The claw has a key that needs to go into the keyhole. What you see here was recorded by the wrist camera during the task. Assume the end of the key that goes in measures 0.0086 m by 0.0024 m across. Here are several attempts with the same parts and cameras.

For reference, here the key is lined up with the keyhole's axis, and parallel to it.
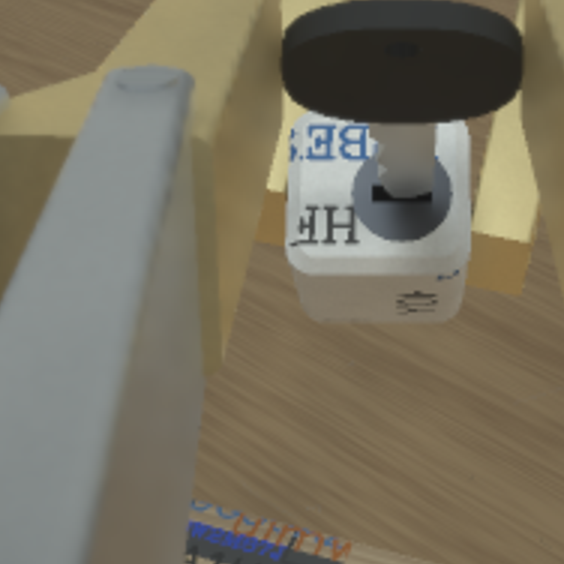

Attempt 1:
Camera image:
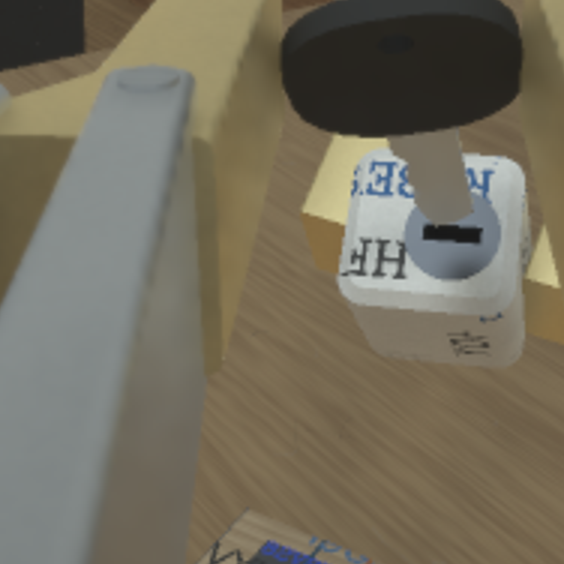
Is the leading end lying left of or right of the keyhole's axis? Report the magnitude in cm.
Left, 0.05 cm
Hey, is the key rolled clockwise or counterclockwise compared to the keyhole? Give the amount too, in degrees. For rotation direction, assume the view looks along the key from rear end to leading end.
Counterclockwise, 12.7°
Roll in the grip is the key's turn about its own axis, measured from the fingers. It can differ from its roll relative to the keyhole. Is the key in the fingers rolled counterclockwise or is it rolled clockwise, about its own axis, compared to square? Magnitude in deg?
Counterclockwise, 5.1°
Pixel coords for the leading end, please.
x=444, y=216
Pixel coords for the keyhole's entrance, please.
x=452, y=233
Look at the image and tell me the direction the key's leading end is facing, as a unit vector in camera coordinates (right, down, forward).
[0.13, 0.50, 0.86]

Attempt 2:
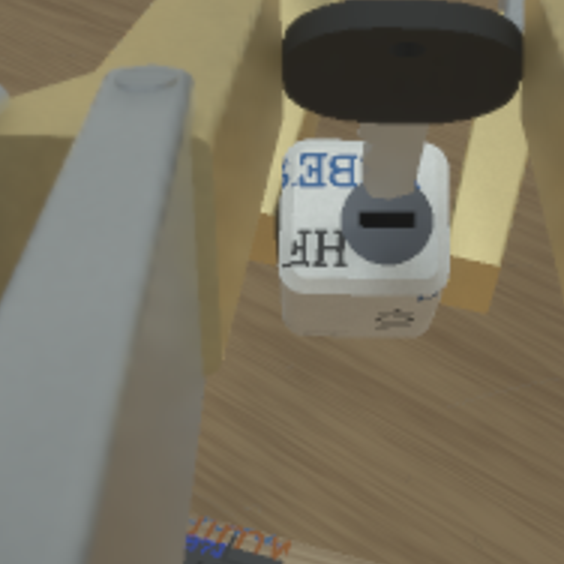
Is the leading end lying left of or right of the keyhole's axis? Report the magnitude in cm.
Left, 0.15 cm
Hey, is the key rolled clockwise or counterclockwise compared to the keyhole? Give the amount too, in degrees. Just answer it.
0.0°
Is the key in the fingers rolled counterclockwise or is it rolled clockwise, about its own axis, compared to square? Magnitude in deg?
0.0°
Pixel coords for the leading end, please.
x=381, y=190
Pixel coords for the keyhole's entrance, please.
x=387, y=219
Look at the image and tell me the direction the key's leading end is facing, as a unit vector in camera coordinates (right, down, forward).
[-0.07, 0.43, 0.90]

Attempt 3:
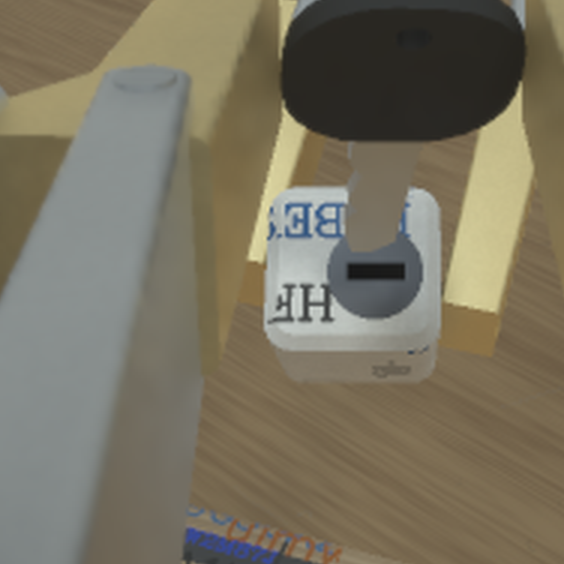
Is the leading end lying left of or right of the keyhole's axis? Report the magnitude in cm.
Left, 0.17 cm
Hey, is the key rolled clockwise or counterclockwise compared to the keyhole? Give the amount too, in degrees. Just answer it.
Counterclockwise, 3.2°
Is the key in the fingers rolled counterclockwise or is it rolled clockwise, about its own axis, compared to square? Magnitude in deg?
Counterclockwise, 4.0°
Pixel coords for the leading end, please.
x=360, y=244
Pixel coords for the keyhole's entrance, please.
x=375, y=271
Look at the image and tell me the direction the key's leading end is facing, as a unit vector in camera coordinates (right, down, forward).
[-0.14, 0.58, 0.80]

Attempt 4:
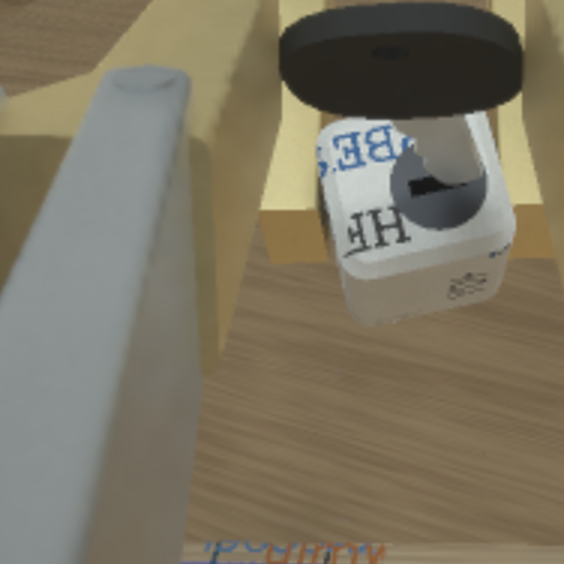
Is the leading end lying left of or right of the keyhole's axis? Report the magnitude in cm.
Right, 0.23 cm
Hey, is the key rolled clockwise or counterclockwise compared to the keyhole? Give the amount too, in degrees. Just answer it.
Clockwise, 13.3°
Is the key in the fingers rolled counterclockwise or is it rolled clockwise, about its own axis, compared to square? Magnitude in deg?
Counterclockwise, 0.2°
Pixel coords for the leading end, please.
x=454, y=175
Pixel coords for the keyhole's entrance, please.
x=438, y=182
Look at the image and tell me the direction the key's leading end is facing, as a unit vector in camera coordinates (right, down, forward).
[0.17, 0.38, 0.91]

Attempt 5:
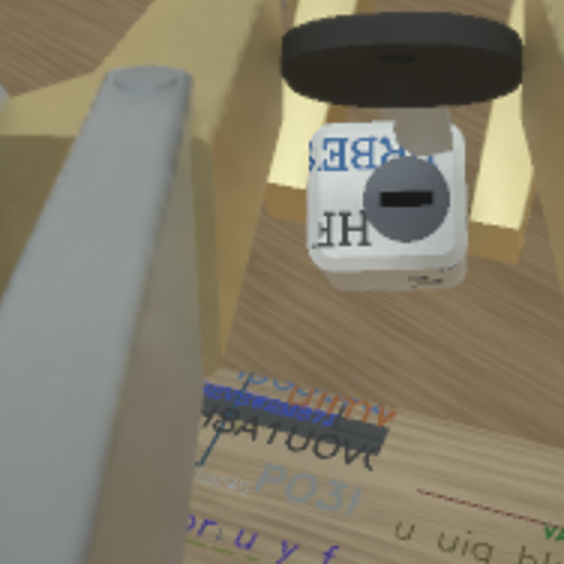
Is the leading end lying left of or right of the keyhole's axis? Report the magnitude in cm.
Right, 0.37 cm
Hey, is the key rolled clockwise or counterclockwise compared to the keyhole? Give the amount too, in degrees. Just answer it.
Clockwise, 1.0°
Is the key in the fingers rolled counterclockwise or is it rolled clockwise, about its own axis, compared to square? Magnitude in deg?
Counterclockwise, 0.2°
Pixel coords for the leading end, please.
x=423, y=147
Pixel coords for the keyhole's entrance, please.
x=406, y=198
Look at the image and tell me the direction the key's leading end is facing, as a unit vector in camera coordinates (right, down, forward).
[0.06, 0.29, 0.95]

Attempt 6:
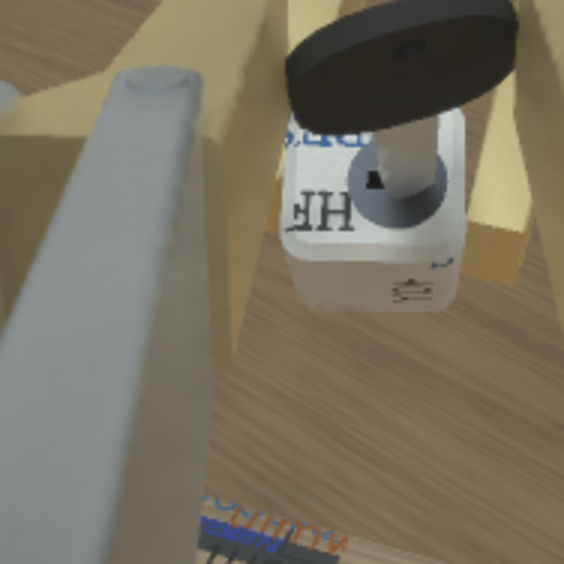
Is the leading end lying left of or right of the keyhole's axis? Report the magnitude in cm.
Right, 0.08 cm
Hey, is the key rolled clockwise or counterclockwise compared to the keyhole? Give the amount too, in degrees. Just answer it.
Counterclockwise, 17.2°
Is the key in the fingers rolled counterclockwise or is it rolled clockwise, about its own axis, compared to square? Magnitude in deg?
Counterclockwise, 16.3°
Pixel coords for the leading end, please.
x=403, y=189
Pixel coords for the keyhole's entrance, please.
x=397, y=180
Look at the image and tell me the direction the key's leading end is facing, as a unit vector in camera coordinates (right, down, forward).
[-0.01, 0.42, 0.91]

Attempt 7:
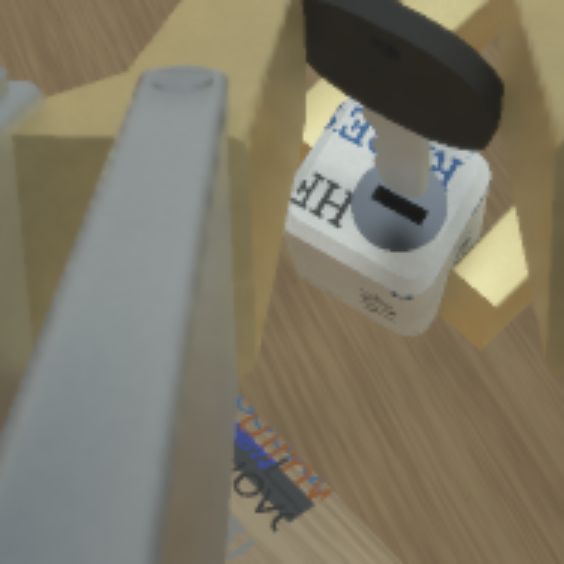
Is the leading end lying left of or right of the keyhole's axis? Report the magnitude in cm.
0.00 cm
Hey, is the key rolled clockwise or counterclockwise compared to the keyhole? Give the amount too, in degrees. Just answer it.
0.0°
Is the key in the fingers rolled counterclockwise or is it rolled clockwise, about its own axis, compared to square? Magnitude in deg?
Clockwise, 29.5°
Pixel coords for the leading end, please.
x=398, y=184
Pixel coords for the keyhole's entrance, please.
x=399, y=204
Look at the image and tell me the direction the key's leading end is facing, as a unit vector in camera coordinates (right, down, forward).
[0.00, 0.41, 0.91]
